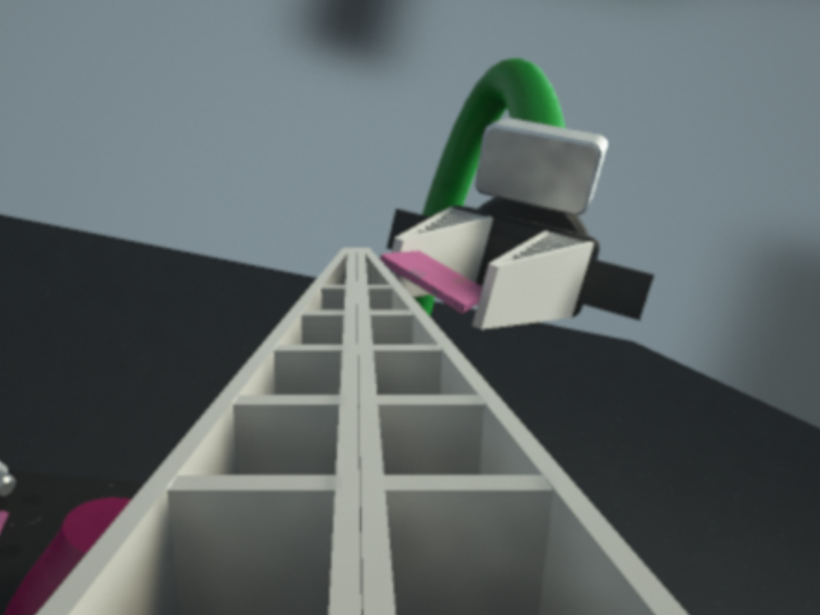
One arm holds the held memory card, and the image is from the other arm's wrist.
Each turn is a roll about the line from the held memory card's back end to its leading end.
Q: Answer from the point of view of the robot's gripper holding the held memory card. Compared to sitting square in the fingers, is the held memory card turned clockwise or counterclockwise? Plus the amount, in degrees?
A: Counterclockwise, 14 degrees
